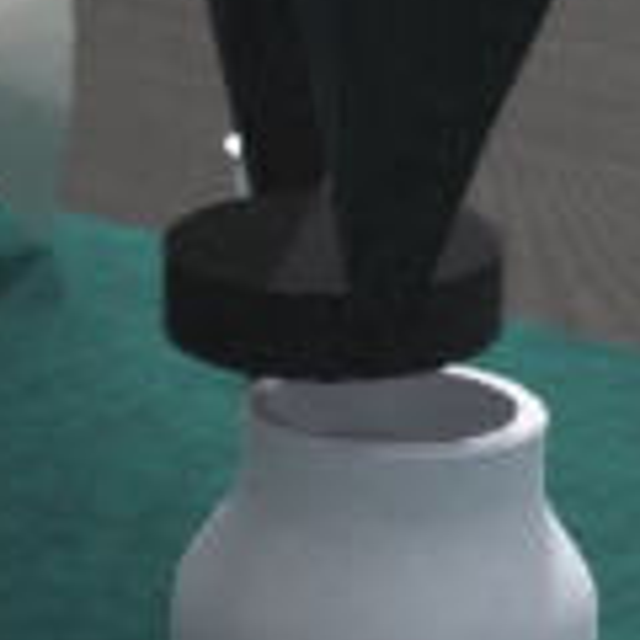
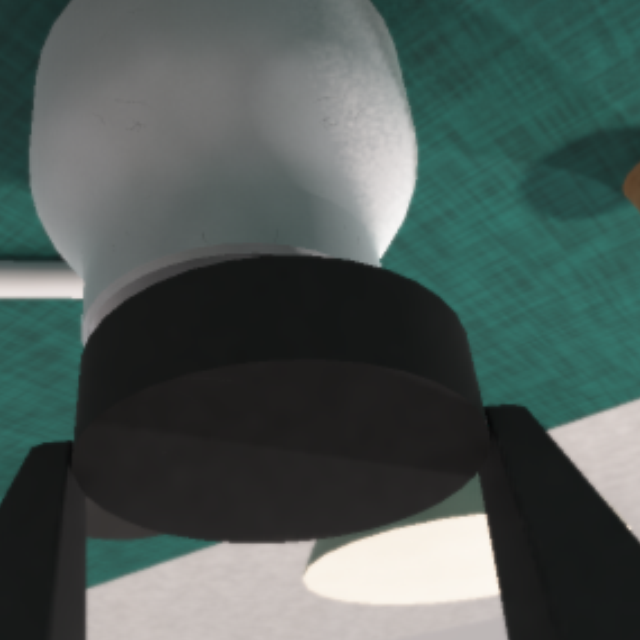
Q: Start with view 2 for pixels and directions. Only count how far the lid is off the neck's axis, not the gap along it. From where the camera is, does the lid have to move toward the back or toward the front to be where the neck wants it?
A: back
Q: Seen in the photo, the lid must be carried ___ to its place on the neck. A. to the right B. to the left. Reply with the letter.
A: B
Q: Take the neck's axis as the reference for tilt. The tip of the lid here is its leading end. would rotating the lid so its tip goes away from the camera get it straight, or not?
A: no
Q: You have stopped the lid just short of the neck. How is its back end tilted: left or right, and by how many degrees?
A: Left, 1.5°
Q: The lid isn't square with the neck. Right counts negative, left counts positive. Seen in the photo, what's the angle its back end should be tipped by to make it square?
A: -1.5°
